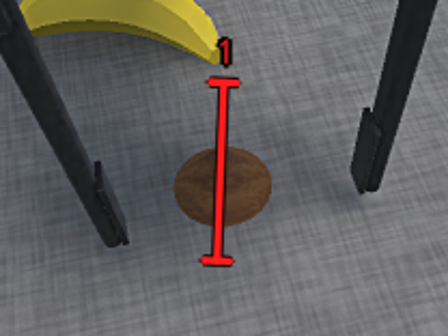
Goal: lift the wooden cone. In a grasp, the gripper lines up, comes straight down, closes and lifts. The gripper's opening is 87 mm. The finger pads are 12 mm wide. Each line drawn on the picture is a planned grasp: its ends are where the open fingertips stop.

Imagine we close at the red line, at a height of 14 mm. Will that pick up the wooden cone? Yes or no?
No
